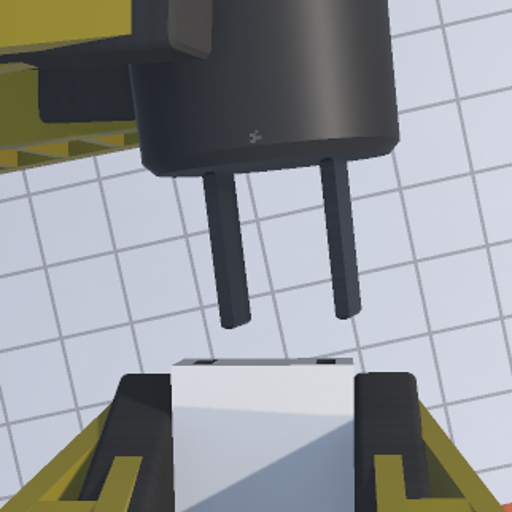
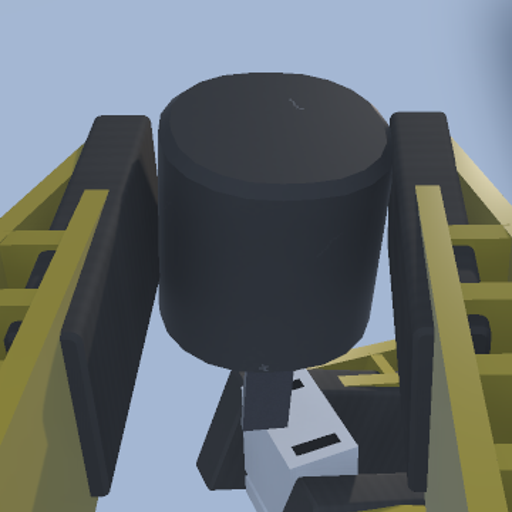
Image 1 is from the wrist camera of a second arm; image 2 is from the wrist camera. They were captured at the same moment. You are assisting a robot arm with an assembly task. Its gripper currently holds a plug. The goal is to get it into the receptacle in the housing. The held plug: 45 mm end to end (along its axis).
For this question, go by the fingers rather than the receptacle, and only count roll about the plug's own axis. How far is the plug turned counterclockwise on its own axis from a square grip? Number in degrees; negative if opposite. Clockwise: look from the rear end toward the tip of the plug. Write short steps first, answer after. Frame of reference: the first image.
Across its tip, its midline runs from (230, 326) to (356, 316)
Square in the fingers, that would run from (235, 325) to (351, 317)
So it's rolled about 12° counterclockwise
Answer: 12
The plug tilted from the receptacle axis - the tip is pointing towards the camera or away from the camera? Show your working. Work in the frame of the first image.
If it were straight, the plug would be seen about 88° from end-on
It's seen about 85° from end-on
Its rear end leans 88 - 85 = 3° towards the camera, so its tip points away from the camera
Answer: away
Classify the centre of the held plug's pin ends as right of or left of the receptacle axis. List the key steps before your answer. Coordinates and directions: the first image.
Tip at (292, 321), receptacle at (265, 361)
Gap along the axis ≈ 4.0 mm
Pushed straight in, it lands at (293, 358)
Its miss has a component of 27.5 px right
Scale that way ≈ 9.36 px/mm
Offset = 27.5 / 9.36 = 2.9 mm
Answer: right
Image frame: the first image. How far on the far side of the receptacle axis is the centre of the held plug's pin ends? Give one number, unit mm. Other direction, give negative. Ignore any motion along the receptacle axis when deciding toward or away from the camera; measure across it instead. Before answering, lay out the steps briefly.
The first image: tip at (292, 321), receptacle at (265, 361)
The second image: tip at (257, 393), receptacle at (298, 415)
Let g be the gap along the axis, d the offset away from the first image's camera, and s the offset to the right in the first image
s ≈ 2.9 mm
In the first image it looks 4.3 mm out along the axis: 1.0 g + 0.07 d = 4.3
In the second image it looks -5.8 mm across the axis (right is positive): -0.9 d - 0.45 s = -5.8
Solving: g = 4.0 mm, d = 5.0 mm
Answer: 5.0
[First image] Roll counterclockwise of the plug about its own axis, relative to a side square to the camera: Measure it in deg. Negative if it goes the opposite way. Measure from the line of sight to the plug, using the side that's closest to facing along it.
-16
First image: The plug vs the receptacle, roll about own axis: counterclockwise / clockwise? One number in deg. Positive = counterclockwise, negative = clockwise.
-13
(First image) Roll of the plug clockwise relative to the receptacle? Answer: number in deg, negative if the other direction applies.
13
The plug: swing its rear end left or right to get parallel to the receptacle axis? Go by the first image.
right
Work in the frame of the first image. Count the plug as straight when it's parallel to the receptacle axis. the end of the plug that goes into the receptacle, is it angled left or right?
right
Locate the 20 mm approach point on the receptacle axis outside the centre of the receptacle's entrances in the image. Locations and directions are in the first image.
(262, 165)
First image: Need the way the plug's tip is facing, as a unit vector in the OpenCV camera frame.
[0.10, 0.97, 0.22]
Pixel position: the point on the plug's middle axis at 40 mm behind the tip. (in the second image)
(275, 161)
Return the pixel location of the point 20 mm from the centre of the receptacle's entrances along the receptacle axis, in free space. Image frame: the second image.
(297, 306)
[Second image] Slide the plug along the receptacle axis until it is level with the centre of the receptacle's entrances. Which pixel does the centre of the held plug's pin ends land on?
(257, 414)
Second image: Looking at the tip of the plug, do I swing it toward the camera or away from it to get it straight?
Toward
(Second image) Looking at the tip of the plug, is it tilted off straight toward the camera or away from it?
Away
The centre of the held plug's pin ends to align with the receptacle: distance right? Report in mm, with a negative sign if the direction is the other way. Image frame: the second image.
5.8
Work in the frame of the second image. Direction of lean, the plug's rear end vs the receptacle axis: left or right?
right
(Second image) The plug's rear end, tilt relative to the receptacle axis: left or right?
right
